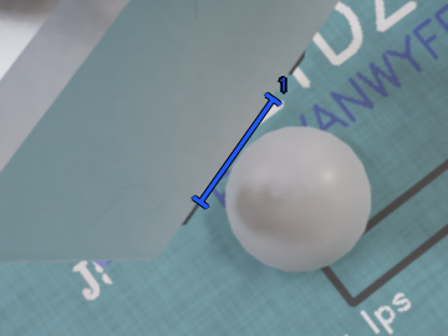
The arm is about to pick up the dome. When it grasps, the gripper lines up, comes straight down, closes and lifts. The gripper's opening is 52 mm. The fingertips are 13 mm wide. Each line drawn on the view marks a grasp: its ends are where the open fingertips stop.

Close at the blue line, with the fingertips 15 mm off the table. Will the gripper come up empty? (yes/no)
yes
